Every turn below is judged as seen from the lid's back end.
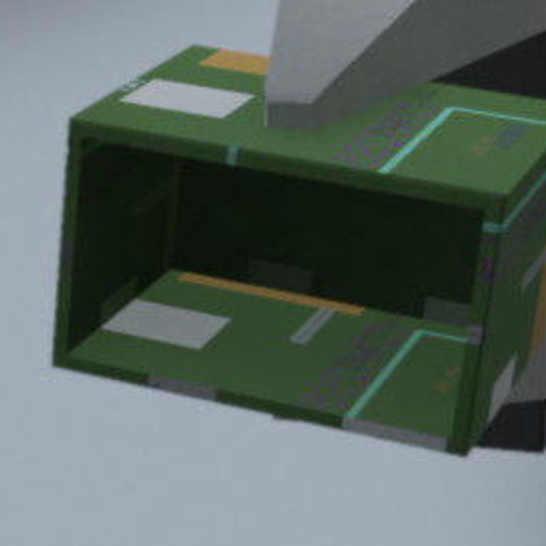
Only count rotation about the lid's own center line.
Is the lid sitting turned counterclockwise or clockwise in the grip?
Counterclockwise
